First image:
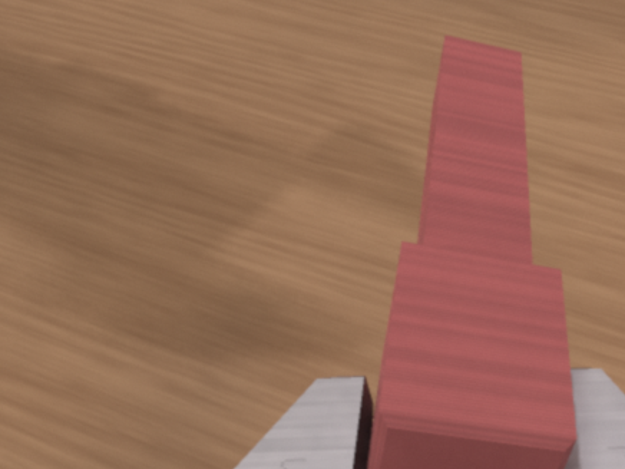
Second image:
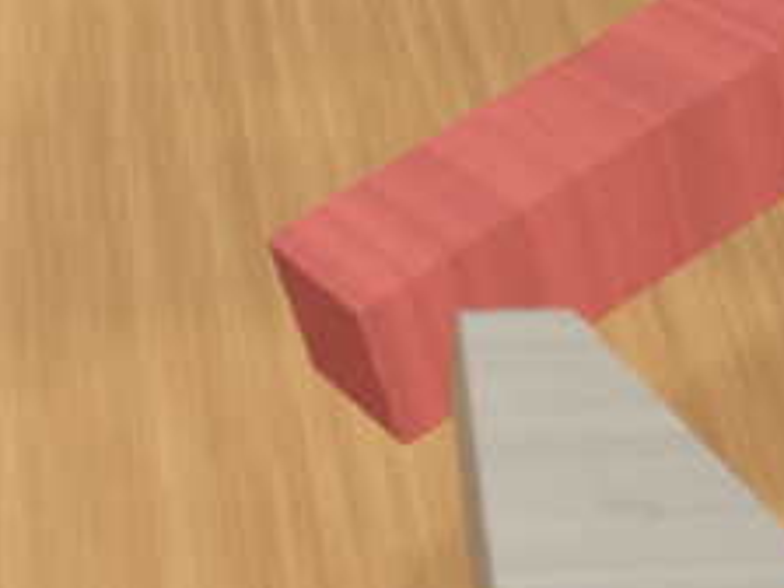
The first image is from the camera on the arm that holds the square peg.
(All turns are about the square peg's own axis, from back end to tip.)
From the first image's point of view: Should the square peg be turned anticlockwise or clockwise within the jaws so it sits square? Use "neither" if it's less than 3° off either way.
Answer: Anticlockwise
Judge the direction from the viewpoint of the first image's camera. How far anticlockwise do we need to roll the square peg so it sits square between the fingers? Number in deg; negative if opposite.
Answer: 15.0
